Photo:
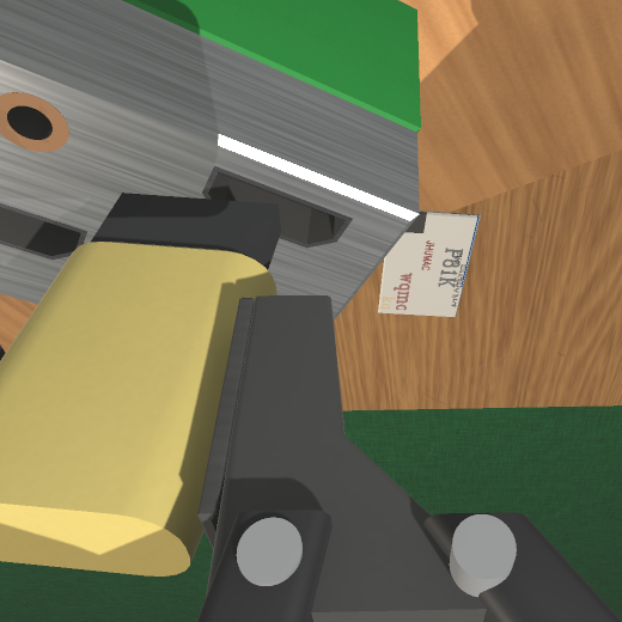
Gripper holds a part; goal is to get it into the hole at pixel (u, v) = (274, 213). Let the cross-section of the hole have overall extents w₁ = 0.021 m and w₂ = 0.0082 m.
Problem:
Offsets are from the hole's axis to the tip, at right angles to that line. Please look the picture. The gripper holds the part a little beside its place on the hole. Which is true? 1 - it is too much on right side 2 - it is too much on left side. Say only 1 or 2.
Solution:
2

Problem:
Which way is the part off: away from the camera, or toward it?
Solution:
toward

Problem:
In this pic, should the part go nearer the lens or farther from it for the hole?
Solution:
Farther

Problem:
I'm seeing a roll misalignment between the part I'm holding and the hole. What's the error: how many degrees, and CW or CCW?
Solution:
28° CCW

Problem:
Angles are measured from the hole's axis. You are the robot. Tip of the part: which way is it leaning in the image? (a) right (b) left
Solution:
a

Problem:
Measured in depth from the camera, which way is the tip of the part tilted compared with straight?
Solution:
Away from the camera

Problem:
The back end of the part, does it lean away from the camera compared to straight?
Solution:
No
